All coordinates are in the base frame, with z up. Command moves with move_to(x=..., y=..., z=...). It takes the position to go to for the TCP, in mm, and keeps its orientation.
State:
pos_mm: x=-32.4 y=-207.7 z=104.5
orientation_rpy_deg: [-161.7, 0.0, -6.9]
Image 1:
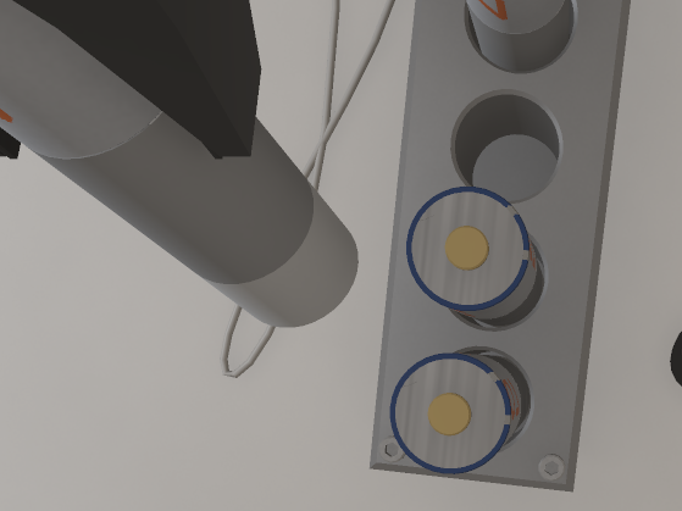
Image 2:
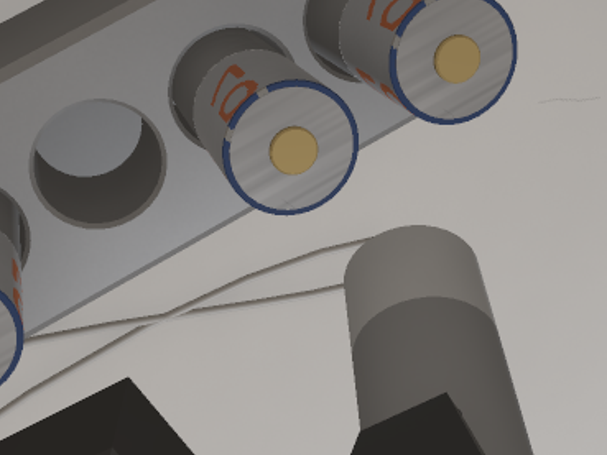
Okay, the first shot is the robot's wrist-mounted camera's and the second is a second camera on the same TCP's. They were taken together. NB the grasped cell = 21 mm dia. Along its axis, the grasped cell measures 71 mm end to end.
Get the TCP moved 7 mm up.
move_to(x=-32.4, y=-207.7, z=111.5)
